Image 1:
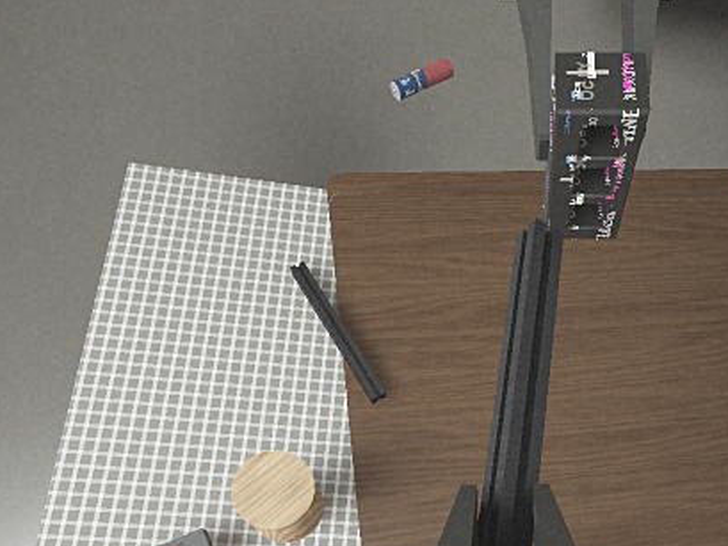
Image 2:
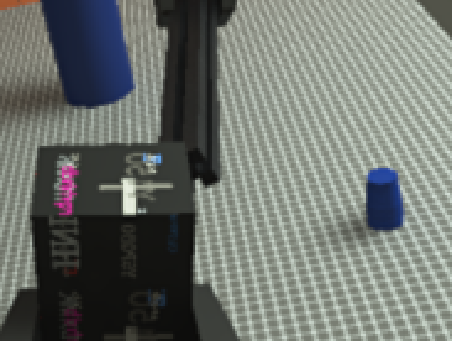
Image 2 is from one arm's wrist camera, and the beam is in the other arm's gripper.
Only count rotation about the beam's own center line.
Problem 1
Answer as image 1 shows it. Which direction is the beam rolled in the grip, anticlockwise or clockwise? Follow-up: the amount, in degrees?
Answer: clockwise, 31°
